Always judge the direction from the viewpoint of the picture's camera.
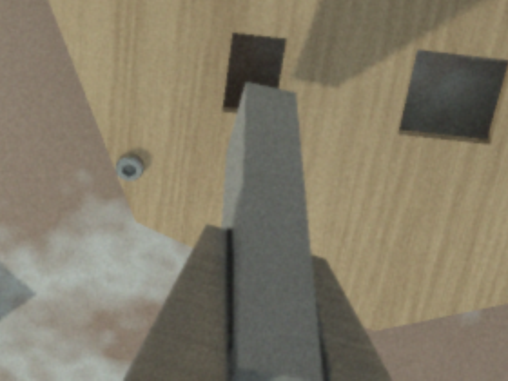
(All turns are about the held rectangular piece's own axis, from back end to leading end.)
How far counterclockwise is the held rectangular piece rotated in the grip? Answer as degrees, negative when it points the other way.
7
